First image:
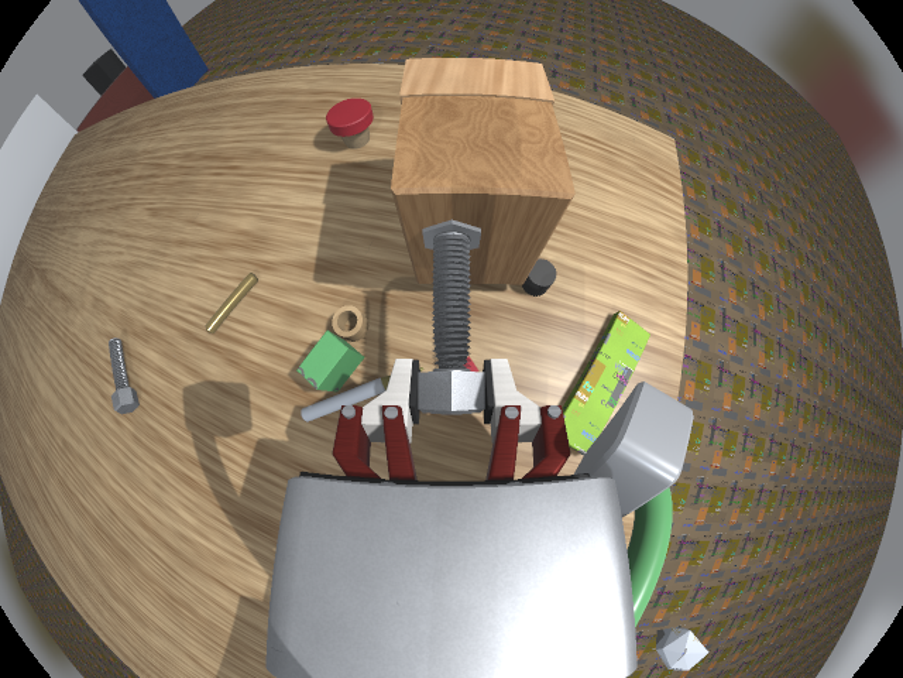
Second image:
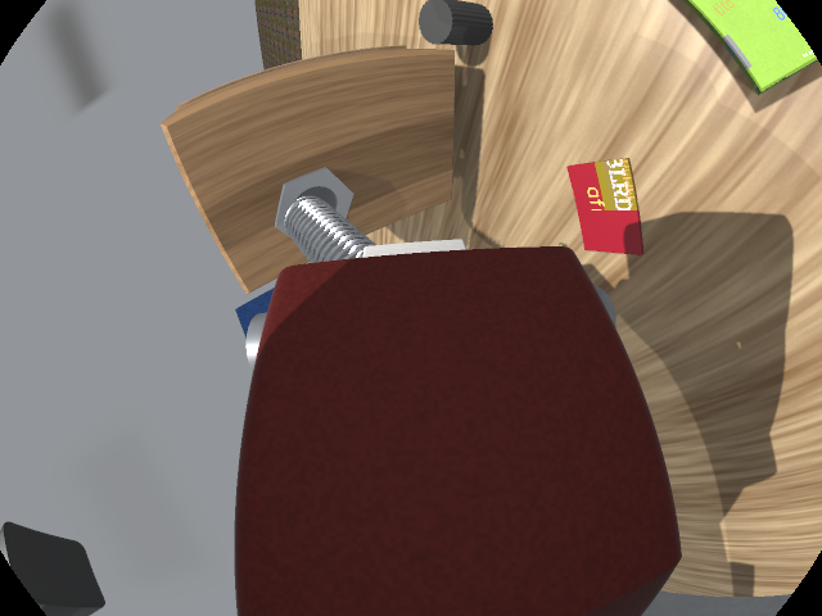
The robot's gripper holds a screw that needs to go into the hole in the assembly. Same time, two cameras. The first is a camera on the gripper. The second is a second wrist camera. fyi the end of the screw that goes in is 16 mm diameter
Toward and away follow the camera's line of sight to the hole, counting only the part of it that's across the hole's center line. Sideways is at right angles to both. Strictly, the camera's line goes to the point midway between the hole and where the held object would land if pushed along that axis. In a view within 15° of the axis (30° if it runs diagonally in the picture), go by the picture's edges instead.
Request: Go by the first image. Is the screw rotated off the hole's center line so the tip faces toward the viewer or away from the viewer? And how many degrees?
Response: 4 degrees toward

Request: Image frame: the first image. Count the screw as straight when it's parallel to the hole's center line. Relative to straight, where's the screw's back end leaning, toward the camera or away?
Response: It's leaning away from the camera.

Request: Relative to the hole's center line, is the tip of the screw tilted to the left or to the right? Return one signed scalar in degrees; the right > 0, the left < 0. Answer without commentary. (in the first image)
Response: 0

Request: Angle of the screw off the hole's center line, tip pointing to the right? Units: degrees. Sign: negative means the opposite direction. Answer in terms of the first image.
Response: 0

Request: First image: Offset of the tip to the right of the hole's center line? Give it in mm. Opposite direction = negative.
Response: 0

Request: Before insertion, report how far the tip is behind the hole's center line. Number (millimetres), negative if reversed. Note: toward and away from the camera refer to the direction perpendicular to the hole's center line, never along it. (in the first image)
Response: -4

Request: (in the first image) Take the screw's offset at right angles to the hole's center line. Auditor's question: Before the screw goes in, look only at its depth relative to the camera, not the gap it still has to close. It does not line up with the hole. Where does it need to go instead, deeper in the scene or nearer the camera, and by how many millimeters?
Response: Deeper in the scene, 4 mm
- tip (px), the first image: (451,239)
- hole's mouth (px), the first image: (451,240)
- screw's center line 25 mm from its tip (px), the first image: (451,294)
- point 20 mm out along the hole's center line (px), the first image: (452,281)
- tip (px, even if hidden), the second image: (305,217)
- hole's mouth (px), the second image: (315,209)
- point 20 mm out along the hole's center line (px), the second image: (339,237)
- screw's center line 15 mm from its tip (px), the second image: (324,237)
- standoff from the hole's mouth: 2 mm
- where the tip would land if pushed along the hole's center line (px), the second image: (304,215)
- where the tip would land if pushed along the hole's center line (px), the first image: (451,235)
